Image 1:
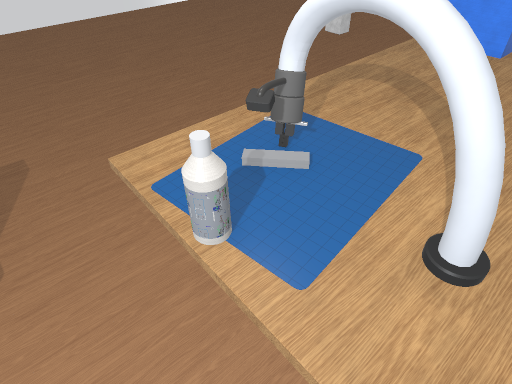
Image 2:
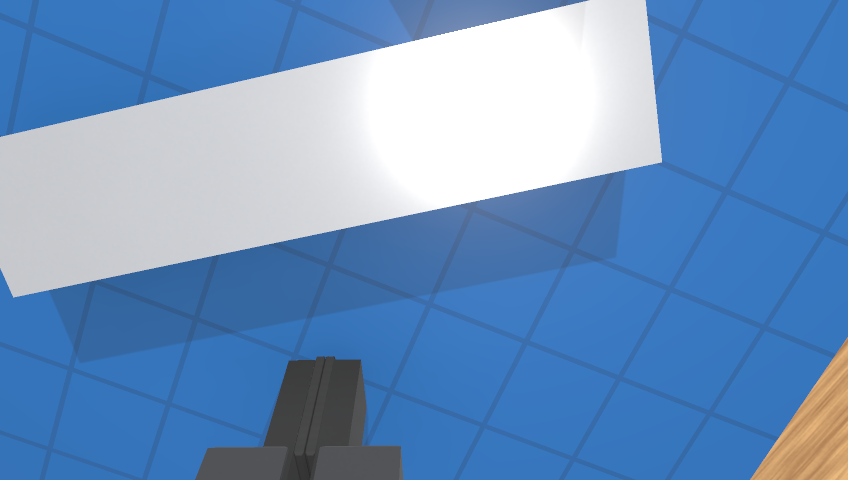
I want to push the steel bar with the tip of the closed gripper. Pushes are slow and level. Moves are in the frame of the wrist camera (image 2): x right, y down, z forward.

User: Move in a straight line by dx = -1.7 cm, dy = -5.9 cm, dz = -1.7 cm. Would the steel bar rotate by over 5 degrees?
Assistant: Yes.

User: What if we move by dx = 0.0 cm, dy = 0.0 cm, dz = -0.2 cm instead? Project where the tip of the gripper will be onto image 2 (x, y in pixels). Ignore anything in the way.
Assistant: (328, 381)
